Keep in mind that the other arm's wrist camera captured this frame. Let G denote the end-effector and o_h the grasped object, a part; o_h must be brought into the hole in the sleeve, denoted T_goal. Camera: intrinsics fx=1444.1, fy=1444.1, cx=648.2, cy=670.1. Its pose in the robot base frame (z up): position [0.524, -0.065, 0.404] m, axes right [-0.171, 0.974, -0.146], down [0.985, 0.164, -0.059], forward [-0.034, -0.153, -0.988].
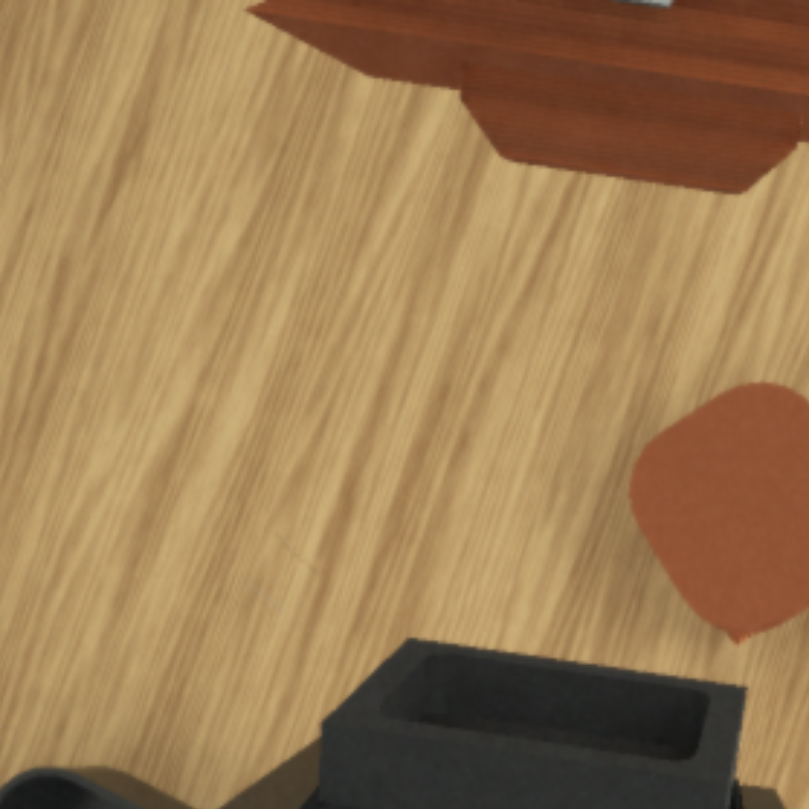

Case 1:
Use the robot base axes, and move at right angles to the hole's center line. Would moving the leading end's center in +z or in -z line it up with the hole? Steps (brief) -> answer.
Move right ≈ -1.8 mm, along [-0.08, 0.98, -0.21]
Move away from the camera ≈ -3.1 mm, along [-0.34, -0.22, -0.91]
z: -1.8 × -0.21 + -3.1 × -0.91 = 3.2 mm
So: +z
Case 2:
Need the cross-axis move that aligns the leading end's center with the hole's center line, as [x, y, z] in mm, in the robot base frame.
[1.2, -1.1, 3.2]
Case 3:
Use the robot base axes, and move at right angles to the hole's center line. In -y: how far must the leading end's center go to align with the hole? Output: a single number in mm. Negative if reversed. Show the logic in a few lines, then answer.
Move right ≈ -1.8 mm, along [-0.08, 0.98, -0.21]
Move away from the camera ≈ -3.1 mm, along [-0.34, -0.22, -0.91]
y: -1.8 × 0.98 + -3.1 × -0.22 = -1.1 mm
So: 1.1
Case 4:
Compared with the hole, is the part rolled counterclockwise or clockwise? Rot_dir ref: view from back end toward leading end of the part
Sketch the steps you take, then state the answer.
Across its leading end, its midline runs from [505, 159] to [741, 193]
Matched to the hole, that would run from [508, 159] to [741, 193]
So it's rolled about 7° counterclockwise
So: counterclockwise
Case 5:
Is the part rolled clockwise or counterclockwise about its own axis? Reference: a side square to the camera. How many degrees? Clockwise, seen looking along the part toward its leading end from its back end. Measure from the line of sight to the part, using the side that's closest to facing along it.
1 degree clockwise
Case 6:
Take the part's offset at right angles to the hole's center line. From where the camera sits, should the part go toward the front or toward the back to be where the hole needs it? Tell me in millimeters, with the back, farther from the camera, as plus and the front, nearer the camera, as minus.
-3.1 mm
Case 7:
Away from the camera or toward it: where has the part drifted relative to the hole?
Away from it
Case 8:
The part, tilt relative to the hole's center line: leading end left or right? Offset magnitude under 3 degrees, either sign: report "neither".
neither
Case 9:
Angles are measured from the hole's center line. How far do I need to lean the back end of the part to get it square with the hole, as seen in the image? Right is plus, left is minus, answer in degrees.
-2°
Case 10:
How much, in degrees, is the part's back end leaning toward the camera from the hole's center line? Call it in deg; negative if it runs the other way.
-1
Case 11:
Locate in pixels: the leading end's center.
[623, 176]
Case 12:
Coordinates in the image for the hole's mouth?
[551, 703]
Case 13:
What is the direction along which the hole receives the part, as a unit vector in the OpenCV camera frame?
[-0.11, 0.94, 0.31]
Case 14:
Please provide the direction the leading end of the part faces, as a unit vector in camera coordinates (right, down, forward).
[-0.14, 0.95, 0.29]
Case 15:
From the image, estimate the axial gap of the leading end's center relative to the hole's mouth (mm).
46.0
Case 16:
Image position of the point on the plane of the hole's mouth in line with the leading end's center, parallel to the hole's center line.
[572, 693]
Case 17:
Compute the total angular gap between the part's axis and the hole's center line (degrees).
2
